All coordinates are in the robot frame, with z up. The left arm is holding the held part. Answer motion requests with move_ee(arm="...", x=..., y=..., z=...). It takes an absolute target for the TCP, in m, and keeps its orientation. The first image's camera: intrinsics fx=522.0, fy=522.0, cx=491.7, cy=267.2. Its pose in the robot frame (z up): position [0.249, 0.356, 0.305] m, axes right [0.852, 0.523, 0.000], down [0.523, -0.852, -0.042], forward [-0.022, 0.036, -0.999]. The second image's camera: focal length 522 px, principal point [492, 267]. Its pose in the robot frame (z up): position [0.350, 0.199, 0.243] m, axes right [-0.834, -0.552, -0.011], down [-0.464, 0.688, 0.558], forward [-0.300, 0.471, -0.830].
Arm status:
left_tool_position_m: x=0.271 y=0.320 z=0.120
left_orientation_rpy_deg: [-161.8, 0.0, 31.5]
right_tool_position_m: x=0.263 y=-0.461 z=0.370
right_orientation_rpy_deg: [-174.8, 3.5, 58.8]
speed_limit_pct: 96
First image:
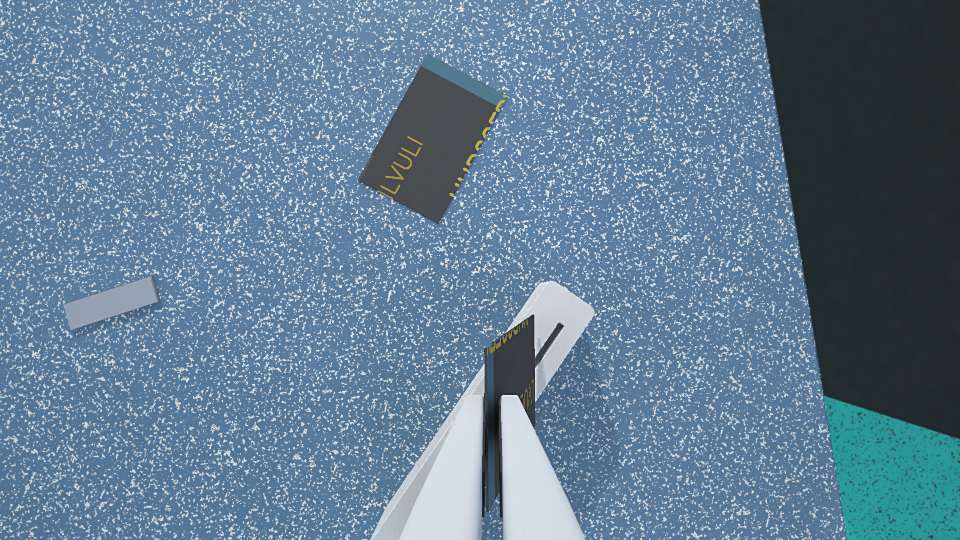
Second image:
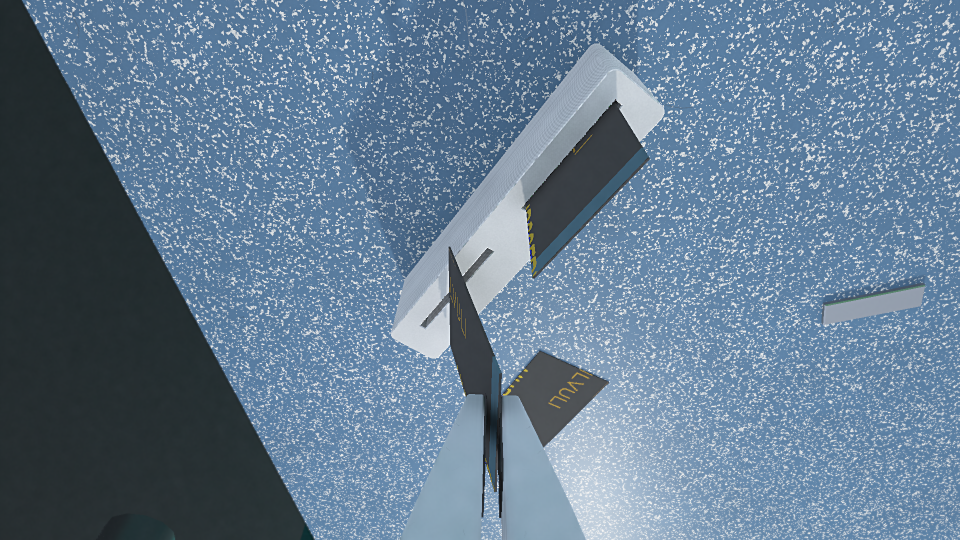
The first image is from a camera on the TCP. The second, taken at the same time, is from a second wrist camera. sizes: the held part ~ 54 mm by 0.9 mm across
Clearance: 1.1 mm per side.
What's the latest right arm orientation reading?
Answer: [-174.8, 3.5, 58.8]

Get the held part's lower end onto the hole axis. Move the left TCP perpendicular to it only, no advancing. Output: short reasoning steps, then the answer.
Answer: Now at x=0.271 y=0.320 z=0.120
Move by x=-0.001 y=-0.002 z=0.000
x: 0.271 - 0.001 = 0.270
y: 0.320 - 0.002 = 0.318
z: 0.120 + 0.000 = 0.120
Final answer: move_ee(arm="left", x=0.270, y=0.318, z=0.120)
